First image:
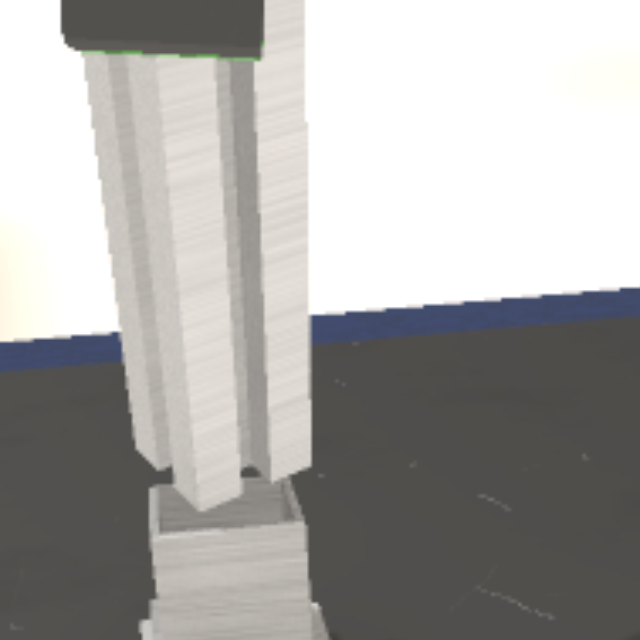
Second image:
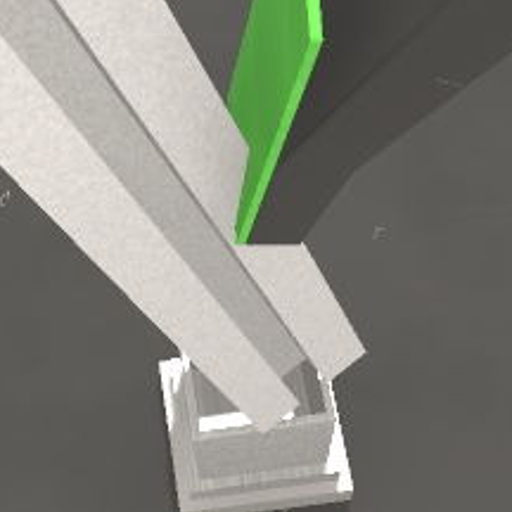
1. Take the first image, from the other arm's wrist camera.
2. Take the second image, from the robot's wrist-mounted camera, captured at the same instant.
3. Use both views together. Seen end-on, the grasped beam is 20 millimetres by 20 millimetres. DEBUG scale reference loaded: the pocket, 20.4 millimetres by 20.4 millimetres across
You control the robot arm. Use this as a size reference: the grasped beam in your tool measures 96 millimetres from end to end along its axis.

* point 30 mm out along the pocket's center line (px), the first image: (204, 306)
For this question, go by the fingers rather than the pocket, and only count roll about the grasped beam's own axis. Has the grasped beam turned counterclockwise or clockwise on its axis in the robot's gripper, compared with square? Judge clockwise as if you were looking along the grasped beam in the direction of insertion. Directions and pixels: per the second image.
counterclockwise
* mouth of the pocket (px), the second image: (252, 366)
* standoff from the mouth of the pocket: 6.3 mm
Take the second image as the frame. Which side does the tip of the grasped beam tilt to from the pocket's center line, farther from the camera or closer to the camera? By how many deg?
4° farther
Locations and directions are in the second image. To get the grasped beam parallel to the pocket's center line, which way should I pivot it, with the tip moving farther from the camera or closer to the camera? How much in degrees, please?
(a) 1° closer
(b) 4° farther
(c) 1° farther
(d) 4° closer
d
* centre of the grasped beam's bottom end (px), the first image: (222, 456)
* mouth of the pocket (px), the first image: (222, 503)
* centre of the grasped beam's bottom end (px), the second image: (276, 350)
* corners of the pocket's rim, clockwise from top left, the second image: (183, 322), (303, 302), (326, 412), (200, 431)
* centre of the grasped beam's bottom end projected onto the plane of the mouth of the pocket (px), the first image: (226, 495)
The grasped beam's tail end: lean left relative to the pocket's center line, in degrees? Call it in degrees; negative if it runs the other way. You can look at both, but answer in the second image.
17
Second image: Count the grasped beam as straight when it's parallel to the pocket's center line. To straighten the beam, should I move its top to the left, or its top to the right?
Top to the right
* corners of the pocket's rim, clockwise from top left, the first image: (156, 488), (280, 476), (295, 519), (158, 533)
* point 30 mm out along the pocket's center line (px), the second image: (253, 276)
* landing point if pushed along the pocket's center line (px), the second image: (275, 366)
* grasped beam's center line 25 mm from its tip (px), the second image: (226, 285)
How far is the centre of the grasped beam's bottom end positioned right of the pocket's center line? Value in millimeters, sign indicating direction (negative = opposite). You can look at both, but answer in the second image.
3.7
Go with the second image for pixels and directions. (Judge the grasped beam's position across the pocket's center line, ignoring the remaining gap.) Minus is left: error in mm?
3.7 mm
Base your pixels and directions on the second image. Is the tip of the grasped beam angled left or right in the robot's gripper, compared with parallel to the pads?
right
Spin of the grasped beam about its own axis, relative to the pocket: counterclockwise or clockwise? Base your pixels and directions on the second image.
counterclockwise
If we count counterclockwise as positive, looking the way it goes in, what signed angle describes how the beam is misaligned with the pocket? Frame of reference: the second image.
26°
